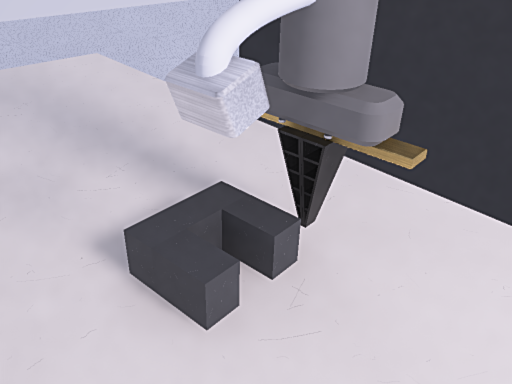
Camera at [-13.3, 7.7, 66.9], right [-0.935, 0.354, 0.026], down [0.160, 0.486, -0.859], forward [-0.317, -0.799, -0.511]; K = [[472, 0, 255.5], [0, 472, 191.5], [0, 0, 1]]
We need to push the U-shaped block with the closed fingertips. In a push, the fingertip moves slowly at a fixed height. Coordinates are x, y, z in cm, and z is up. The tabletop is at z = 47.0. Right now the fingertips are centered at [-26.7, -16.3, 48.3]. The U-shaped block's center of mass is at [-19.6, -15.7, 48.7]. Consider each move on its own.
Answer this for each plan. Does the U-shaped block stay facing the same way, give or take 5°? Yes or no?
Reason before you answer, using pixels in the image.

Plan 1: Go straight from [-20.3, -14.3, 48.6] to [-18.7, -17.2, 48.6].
Center of mass: [210, 243]
Path: [227, 255] to [191, 233]
The line of the push goes through the center of mass.
That leaves almost no lever to turn it.
Answer: Yes

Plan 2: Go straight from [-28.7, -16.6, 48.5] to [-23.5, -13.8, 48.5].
Center of mass: [210, 243]
Path: [330, 213] to [278, 251]
Looking along the push, its line passes 3.4 cm left of the center of mass.
Pushing on the left turns it clockwise.
Answer: No

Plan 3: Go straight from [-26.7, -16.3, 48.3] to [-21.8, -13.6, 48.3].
Center of mass: [210, 243]
Path: [307, 223] to [254, 260]
Looking along the push, its line passes 2.9 cm left of the center of mass.
Pushing on the left turns it clockwise.
Answer: No

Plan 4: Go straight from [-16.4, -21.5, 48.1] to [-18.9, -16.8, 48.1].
Center of mass: [210, 243]
Path: [145, 212] to [196, 243]
Looking along the push, its line passes 0.1 cm right of the center of mass.
That leaves almost no lever to turn it.
Answer: Yes

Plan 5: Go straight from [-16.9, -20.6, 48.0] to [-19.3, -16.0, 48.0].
Center of mass: [210, 243]
Path: [155, 219] to [206, 250]
The line of the push goes through the center of mass.
That leaves almost no lever to turn it.
Answer: Yes

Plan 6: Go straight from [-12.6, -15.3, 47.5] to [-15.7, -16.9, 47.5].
Center of mass: [210, 243]
Path: [100, 286] to [147, 259]
Looking along the push, its line passes 2.9 cm left of the center of mass.
Pushing on the left turns it clockwise.
Answer: No

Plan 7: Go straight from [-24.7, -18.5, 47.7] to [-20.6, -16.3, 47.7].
Center of mass: [210, 243]
Path: [267, 218] to [223, 246]
Looking along the push, its line passes 0.1 cm right of the center of mass.
That leaves almost no lever to turn it.
Answer: Yes

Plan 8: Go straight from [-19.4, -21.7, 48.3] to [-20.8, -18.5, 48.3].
Center of mass: [210, 243]
Path: [186, 201] to [216, 220]
Looking along the push, its line passes 2.3 cm left of the center of mass.
Pushing on the left turns it clockwise.
Answer: No
